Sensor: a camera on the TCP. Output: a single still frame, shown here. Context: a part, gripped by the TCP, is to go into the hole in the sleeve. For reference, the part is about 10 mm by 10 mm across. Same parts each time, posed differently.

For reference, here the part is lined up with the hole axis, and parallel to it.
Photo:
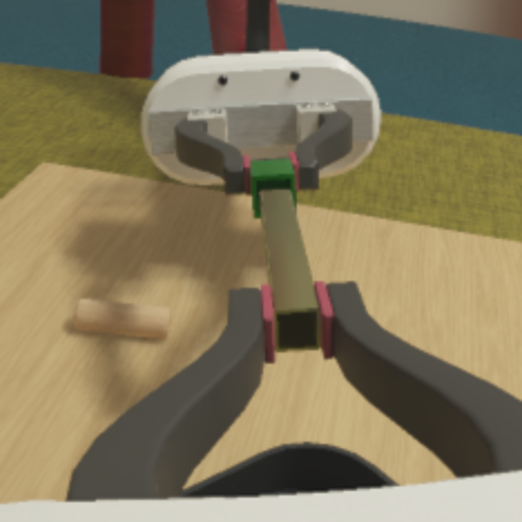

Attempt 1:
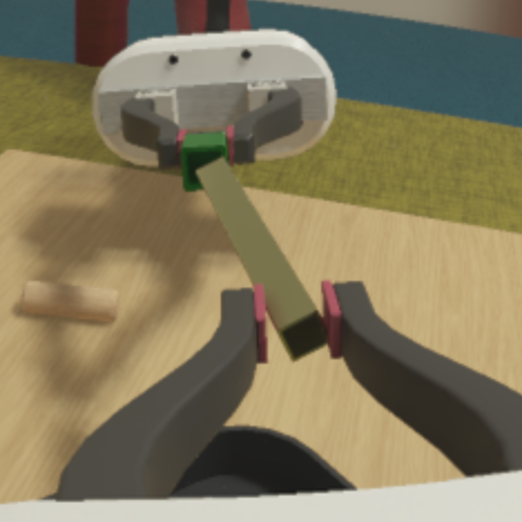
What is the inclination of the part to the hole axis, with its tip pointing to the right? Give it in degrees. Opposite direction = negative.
-13

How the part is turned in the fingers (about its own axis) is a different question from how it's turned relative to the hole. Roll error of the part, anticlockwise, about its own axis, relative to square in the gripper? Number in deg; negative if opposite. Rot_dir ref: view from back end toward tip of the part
20

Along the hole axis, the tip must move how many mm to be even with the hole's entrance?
Unclear from nearly end-on: roughly 0 to 19 mm. A side view would settle it.

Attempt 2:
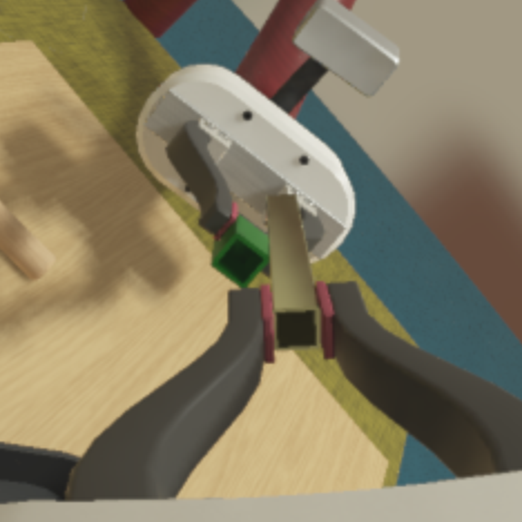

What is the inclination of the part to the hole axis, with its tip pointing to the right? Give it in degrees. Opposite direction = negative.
0

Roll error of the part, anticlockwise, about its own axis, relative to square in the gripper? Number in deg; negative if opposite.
0
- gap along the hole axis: 0 mm

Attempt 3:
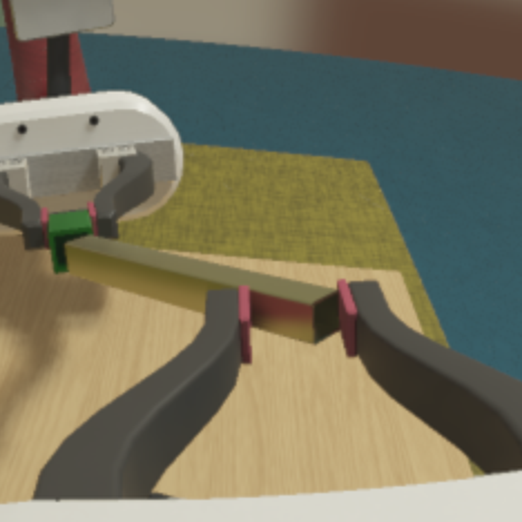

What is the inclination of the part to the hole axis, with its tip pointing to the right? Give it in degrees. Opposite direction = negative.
-33

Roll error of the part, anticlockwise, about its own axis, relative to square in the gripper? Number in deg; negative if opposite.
2
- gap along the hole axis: 24 mm

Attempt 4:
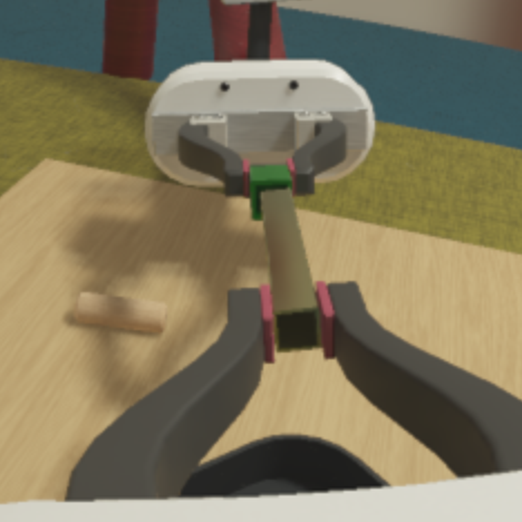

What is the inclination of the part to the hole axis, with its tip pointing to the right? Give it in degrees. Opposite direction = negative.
0

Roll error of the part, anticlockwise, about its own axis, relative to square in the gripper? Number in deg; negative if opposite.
3

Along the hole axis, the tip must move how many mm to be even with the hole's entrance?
Unclear at this size: roughly 8 to 37 mm. A closer look would help.

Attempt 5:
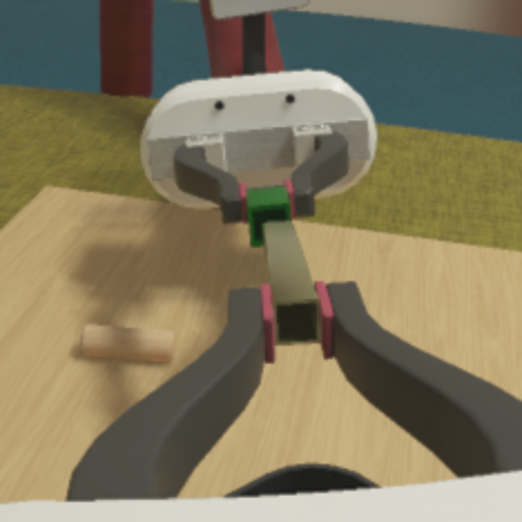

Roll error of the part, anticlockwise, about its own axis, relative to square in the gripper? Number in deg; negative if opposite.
0
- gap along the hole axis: 13 mm

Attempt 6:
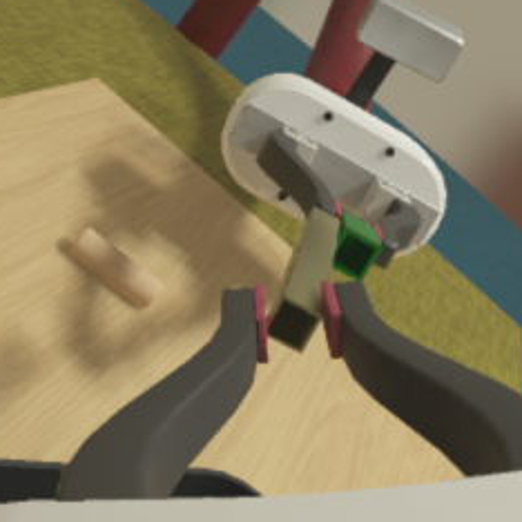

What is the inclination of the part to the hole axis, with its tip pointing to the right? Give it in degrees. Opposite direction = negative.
5

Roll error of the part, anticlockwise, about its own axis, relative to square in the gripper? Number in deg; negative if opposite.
-30
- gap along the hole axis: 5 mm
